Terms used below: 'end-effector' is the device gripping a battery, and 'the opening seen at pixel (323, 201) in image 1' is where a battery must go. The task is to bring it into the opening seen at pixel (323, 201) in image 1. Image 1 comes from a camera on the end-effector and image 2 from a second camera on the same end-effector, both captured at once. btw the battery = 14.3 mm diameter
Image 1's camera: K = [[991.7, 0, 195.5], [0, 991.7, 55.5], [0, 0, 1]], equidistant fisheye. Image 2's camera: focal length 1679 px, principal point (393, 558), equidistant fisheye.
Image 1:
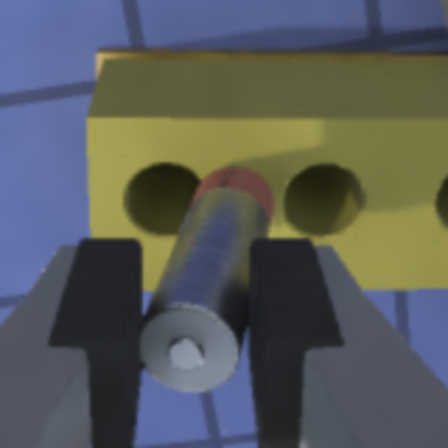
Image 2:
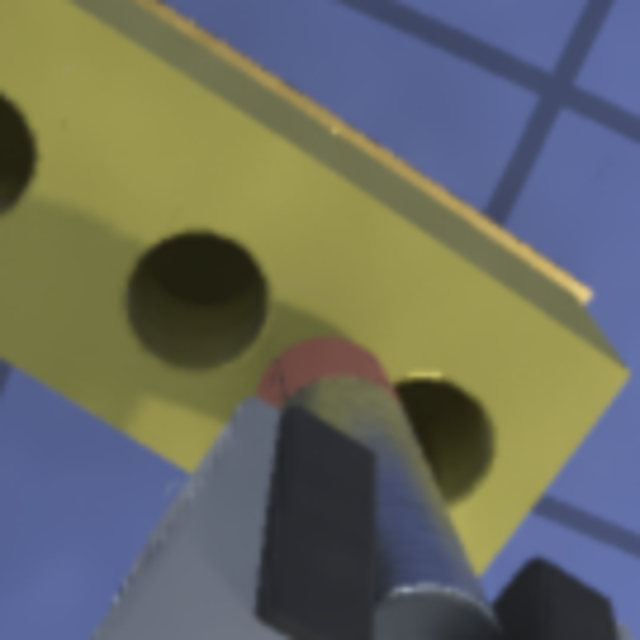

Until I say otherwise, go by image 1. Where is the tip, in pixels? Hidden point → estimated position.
(235, 202)
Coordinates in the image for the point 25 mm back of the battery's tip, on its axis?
(214, 266)
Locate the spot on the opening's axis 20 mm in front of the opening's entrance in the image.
(337, 255)
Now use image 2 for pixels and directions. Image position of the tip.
(322, 398)
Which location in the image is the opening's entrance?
(197, 302)
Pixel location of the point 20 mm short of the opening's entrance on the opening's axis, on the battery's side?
(189, 357)
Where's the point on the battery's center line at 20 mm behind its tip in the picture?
(354, 488)
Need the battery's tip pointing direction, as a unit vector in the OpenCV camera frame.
[-0.19, -0.50, 0.85]
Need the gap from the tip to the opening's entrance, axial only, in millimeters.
2.2
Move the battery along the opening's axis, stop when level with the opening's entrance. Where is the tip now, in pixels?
(321, 392)
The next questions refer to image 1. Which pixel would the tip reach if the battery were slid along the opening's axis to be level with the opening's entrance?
(234, 196)
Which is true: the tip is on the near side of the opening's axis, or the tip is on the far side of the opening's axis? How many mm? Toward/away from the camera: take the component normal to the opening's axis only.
4.0 mm to the near side
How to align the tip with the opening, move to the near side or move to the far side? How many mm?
4.0 mm to the far side
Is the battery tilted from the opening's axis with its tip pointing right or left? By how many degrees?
9° right
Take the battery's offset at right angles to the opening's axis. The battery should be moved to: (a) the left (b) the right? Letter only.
b
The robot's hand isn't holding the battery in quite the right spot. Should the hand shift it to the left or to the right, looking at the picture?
It should shift it to the right.
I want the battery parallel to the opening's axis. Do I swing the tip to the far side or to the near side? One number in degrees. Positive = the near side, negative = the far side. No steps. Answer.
+4
